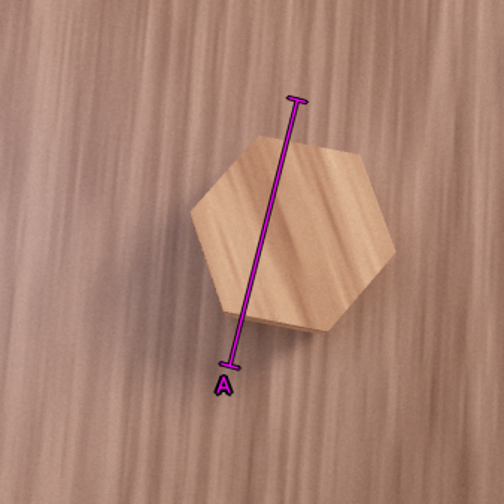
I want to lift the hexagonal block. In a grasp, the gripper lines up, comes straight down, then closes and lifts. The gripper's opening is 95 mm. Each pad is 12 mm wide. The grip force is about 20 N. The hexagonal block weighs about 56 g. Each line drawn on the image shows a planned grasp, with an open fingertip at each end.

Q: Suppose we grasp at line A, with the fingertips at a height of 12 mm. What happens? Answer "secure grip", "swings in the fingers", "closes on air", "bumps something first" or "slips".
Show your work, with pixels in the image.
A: Open fingertips: (229, 365) and (297, 99)
Way in: clear.
The fingers overlap it by 20 mm from their tips.
Width at the pads: 57 mm
Once gripped, the pads press on it head-on.
Weight: about 56 g
Center of mass: (289, 238), 9 mm horizontally from the middle of where it's gripped
The pads can hold that.
Answer: secure grip
